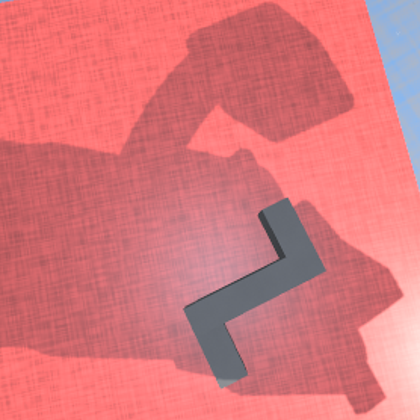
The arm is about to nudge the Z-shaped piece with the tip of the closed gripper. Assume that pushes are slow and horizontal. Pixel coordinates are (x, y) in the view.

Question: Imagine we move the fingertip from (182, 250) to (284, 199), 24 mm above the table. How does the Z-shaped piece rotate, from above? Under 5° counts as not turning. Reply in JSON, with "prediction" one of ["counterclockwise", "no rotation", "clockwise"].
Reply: {"prediction": "clockwise"}

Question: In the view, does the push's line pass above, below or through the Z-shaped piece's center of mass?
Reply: Above it

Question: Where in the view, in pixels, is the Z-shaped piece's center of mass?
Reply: (253, 289)

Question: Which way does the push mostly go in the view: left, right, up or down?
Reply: right
